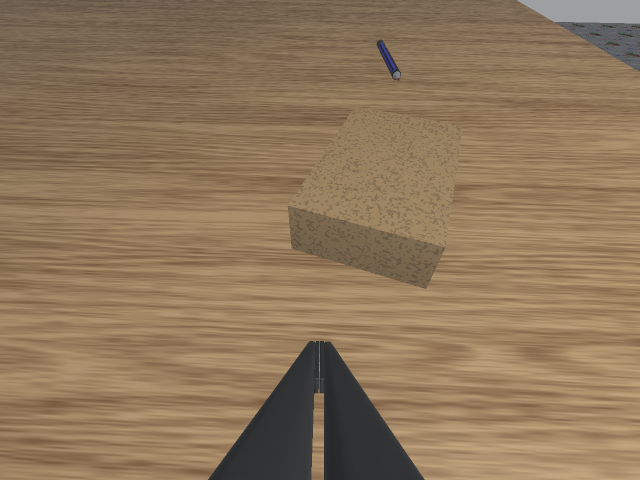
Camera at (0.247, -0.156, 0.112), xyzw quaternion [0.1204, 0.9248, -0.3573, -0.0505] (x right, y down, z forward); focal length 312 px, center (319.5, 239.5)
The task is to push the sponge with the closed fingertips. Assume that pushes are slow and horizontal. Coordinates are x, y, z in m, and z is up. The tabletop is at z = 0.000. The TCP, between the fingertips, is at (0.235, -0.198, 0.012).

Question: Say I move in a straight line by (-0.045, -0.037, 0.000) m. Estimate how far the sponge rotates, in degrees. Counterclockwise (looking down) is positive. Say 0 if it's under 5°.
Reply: 6

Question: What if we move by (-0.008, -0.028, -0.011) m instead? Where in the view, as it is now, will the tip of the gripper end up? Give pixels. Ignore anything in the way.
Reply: (320, 290)

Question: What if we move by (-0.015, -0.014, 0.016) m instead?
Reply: (354, 275)
